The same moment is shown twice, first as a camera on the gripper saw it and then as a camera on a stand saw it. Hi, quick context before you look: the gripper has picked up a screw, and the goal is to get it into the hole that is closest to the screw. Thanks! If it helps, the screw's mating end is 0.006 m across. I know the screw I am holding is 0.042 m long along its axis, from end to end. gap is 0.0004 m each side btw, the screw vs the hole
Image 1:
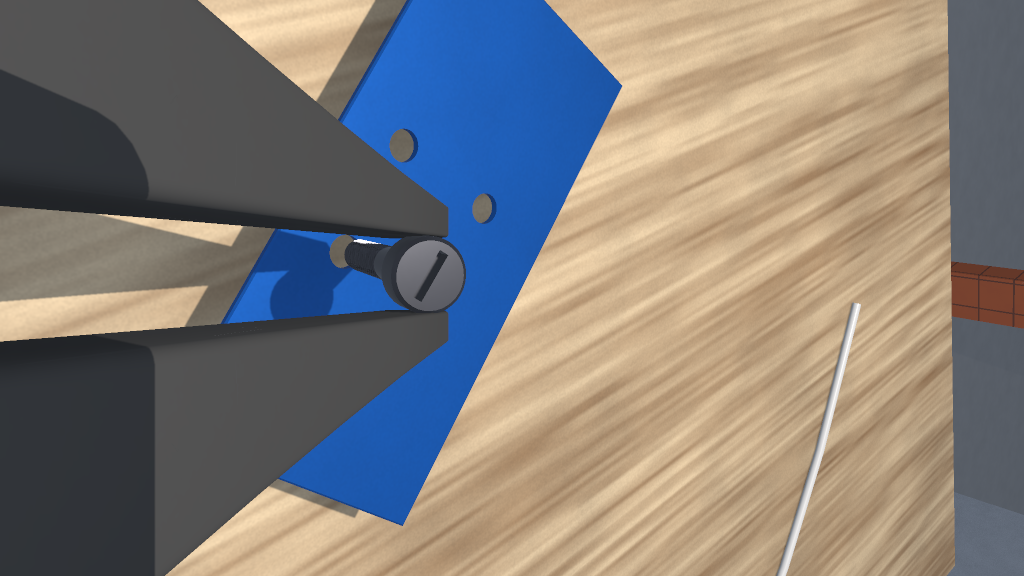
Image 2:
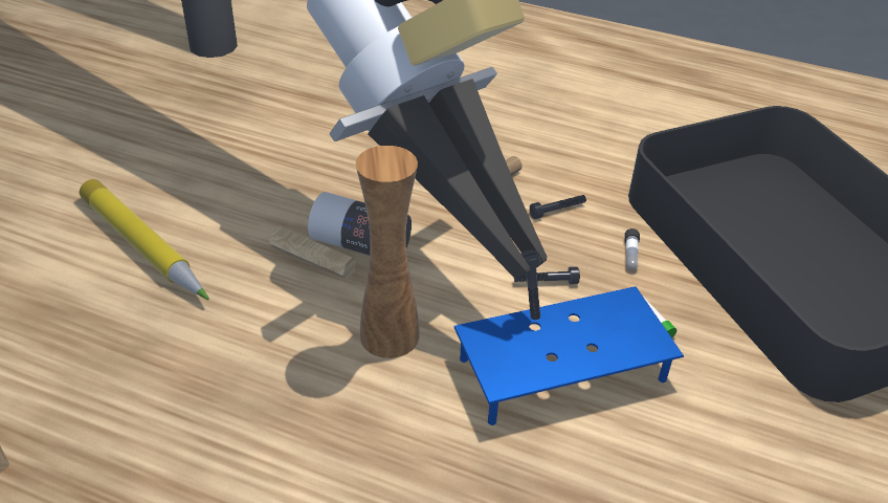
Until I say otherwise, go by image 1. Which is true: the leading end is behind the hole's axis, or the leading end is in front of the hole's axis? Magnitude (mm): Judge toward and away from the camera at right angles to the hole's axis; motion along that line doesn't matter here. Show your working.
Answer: Image 1: leading end at (359, 254), hole at (345, 251)
Image 2: leading end at (535, 317), hole at (535, 326)
Let g be the gap along the axis, d the offset away from image 1's camera, and s the offset downward in image 1
s ≈ -0.1 mm
In image 1 it looks 2.6 mm out along the axis: 0.48 g + 0.88 d = 2.6
In image 2 it looks 5.2 mm out along the axis: 0.7 g - 0.51 d - 0.5 s = 5.2
Solving: g = 6.8 mm, d = -0.8 mm
Answer: In front, 0.8 mm

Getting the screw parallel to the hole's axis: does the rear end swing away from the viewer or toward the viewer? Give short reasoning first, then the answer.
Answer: Leading end at (359, 254)
30 mm back along its center line: (405, 268)
If it were straight, that would be at (448, 277)
The difference has a component of 39.9 px toward the viewer
At about 5.2 px/mm, that's 39.9 / 5.2 = 7.7 mm
Its rear end leans asin(7.7 / 30) = 15° that way, so its leading end points away from the viewer
Answer: Away

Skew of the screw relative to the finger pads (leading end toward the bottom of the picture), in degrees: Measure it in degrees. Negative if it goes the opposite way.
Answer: -5
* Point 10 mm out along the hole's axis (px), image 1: (370, 258)
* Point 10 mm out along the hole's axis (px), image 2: (536, 314)
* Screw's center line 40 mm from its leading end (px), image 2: (530, 257)
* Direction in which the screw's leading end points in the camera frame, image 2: [0.12, 0.86, 0.50]
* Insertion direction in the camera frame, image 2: [-0.03, 0.74, 0.67]
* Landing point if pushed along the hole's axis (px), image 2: (534, 325)
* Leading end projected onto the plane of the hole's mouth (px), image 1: (342, 250)

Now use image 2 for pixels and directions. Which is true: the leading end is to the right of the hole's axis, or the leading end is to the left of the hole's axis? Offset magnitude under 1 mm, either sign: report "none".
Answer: none
